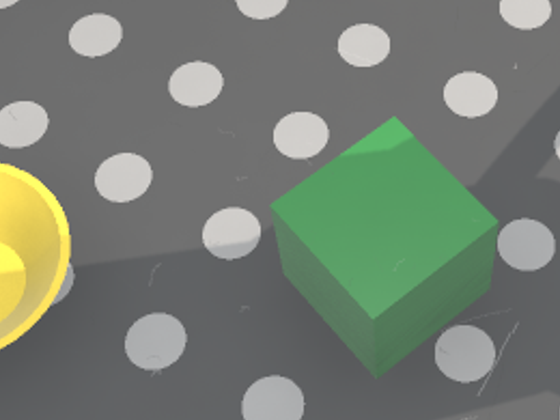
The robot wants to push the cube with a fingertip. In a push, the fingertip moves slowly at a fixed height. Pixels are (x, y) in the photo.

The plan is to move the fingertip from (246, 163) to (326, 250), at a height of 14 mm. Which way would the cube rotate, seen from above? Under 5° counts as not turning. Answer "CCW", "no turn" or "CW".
CCW
